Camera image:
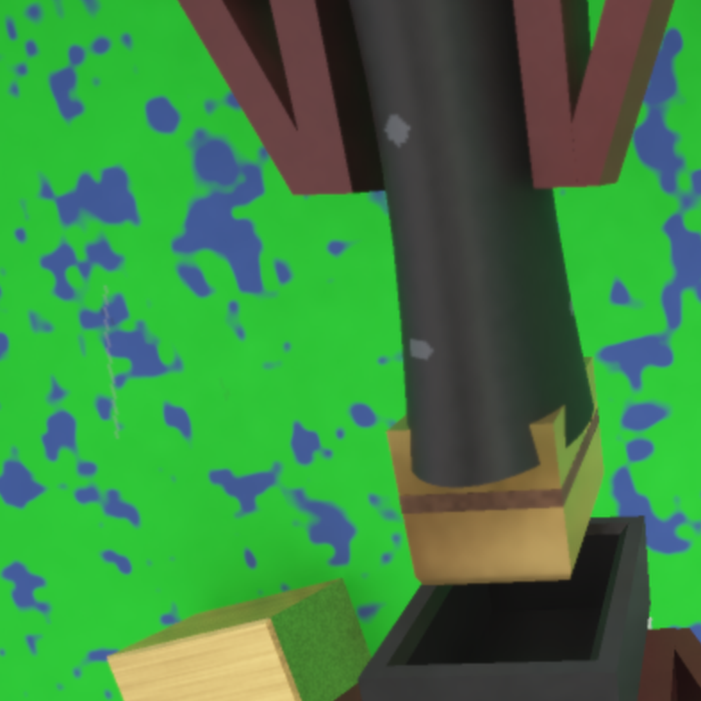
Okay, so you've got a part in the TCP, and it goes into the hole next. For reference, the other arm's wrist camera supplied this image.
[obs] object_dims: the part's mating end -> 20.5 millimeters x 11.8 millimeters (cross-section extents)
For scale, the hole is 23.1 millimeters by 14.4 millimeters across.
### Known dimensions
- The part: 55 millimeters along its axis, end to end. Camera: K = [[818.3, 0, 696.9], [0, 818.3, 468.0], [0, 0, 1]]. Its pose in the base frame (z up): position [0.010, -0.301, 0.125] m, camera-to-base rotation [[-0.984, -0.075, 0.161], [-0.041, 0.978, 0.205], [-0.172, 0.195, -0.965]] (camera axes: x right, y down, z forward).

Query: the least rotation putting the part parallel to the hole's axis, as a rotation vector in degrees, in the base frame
[0, 0, -1]

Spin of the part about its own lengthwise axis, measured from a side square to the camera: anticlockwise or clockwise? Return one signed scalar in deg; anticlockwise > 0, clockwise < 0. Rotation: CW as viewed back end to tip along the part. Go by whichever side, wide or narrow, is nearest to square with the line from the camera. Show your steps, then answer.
Across its tip, its midline runs from (459,530) to (587,525)
Square to the camera, that would run from (457,538) to (587,518)
So it's rolled about 15° clockwise
=> -15

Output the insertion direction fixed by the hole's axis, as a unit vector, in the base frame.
[-0.05, 0.98, -0.17]

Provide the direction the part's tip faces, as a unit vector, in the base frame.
[-0.06, 0.98, -0.17]

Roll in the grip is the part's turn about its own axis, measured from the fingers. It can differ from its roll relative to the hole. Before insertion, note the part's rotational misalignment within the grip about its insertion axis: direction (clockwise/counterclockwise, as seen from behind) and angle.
Counterclockwise, 4°

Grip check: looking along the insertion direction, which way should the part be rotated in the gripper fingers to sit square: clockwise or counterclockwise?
Clockwise

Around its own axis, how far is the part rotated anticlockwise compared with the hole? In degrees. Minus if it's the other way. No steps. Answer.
0

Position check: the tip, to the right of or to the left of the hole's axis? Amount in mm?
0.4 mm right

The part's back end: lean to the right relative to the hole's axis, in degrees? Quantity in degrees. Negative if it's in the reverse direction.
-1
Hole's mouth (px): (525,583)
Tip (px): (523,528)
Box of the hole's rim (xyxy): [401, 526, 619, 659]
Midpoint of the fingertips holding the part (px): (461,188)
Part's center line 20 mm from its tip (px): (491,297)
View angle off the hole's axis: 62°
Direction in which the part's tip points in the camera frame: [0.05, 0.93, 0.36]
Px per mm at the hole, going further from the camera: 5.2
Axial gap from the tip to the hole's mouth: 5.5 mm
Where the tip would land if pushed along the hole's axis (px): (530,583)
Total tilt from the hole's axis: 1°
